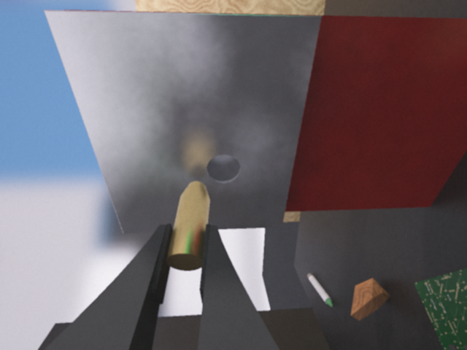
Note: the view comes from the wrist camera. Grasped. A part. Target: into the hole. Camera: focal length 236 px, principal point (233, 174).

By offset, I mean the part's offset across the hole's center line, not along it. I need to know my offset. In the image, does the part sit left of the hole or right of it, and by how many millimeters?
Left of it, 15.3 mm
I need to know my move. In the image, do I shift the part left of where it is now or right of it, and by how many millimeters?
Right of it, 15.3 mm
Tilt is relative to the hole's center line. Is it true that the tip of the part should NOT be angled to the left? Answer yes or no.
no
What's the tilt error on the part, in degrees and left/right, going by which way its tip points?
3.1° right
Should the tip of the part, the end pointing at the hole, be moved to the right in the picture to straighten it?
No
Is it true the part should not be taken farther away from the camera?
Yes
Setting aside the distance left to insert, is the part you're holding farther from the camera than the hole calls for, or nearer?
Farther
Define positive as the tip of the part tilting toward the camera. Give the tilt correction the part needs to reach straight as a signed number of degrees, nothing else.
-8.6
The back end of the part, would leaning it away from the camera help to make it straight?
No
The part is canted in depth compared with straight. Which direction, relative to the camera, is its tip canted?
Toward the camera
